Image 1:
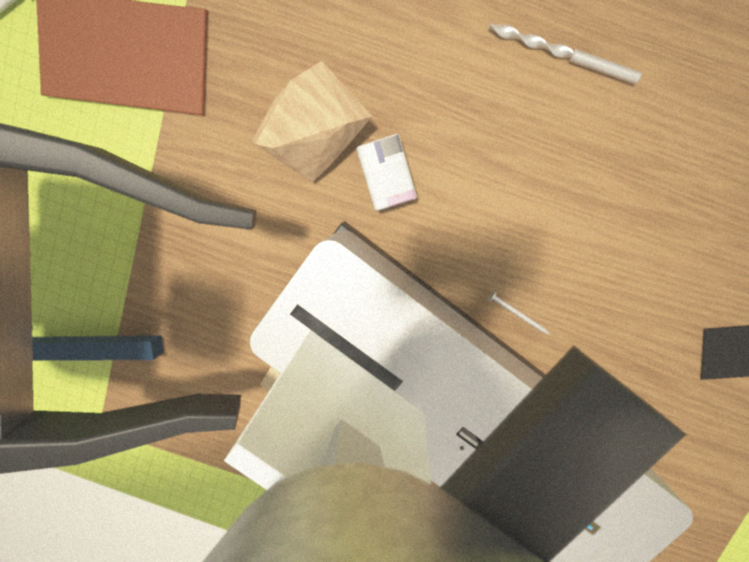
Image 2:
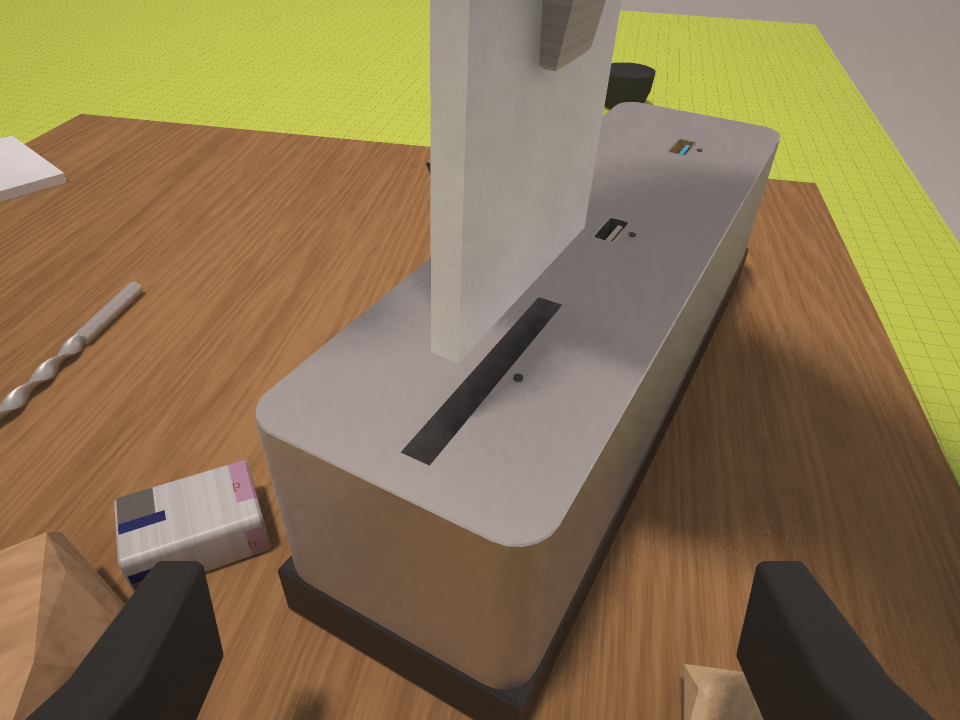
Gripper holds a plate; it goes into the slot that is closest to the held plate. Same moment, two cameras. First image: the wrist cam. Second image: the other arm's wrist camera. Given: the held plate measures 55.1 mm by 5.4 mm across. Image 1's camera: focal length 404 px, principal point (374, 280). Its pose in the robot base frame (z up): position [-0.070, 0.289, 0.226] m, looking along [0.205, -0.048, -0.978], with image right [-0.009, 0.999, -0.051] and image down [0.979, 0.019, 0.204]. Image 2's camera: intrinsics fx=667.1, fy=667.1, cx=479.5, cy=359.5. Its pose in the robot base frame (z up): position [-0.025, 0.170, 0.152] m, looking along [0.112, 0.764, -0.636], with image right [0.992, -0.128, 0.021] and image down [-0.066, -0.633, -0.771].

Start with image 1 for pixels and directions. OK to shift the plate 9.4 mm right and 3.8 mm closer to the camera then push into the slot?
Not yet. That move goes the wrong way. Shift the plate 9.4 mm left and 3.8 mm closer to the camera. Then push it straight in.
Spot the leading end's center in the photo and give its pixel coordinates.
(363, 377)
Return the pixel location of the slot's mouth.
(346, 348)
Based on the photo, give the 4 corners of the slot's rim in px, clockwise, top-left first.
(297, 303), (403, 381), (394, 391), (289, 314)
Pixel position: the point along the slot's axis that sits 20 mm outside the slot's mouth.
(340, 367)
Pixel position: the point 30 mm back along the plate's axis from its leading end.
(355, 420)
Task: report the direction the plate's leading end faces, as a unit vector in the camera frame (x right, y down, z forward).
[0.07, -0.23, 0.97]
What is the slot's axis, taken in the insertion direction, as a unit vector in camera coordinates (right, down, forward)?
[0.05, -0.20, 0.98]
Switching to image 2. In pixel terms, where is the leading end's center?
(518, 282)
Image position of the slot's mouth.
(492, 368)
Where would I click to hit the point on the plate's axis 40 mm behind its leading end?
(538, 69)
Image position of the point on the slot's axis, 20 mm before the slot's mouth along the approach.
(495, 284)
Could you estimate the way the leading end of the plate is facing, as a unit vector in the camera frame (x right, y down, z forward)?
[-0.05, 0.76, 0.65]
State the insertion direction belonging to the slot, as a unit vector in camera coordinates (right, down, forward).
[-0.02, 0.77, 0.64]
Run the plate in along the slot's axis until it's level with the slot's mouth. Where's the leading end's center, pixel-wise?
(514, 341)
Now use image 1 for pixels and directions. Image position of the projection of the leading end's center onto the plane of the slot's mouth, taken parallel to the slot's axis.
(366, 361)
